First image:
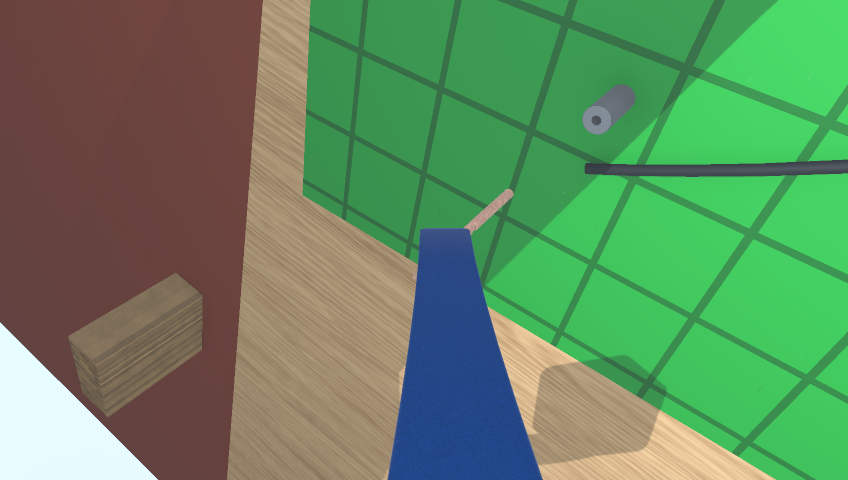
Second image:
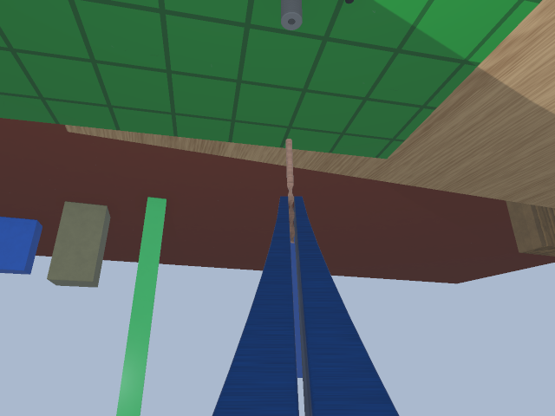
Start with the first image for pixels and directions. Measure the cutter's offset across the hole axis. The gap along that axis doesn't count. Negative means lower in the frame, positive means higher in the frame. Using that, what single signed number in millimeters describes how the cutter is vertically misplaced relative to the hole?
+2 mm
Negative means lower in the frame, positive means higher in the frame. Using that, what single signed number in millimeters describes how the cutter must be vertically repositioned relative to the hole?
-2 mm
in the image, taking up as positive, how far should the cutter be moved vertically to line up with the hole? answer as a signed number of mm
-2 mm
